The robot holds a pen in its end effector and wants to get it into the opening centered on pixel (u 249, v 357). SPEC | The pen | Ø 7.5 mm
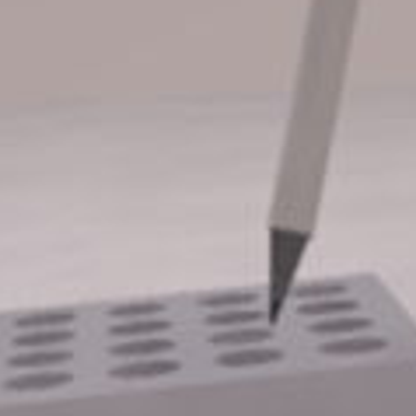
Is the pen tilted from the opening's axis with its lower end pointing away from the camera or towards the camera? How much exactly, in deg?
towards, 17 deg

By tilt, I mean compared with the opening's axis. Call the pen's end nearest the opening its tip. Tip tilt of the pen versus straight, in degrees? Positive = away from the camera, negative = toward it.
-17°

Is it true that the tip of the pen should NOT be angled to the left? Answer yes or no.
yes

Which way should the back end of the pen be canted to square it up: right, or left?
It should be canted left.

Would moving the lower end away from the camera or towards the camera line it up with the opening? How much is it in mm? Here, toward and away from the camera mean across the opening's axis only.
Hard to tell from this view: somewhere between 13 mm towards and 2 mm towards. I'd look again from closer, or from another side.

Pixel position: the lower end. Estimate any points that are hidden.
[272, 324]

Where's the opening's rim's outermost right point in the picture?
[285, 354]

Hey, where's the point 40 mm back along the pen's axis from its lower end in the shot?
[322, 67]

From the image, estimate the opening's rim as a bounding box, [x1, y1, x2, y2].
[213, 349, 285, 366]

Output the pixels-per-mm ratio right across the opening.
6.6

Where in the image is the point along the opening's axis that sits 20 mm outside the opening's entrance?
[234, 225]

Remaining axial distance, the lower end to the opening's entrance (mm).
4 mm

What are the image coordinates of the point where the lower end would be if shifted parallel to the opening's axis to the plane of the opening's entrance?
[274, 348]
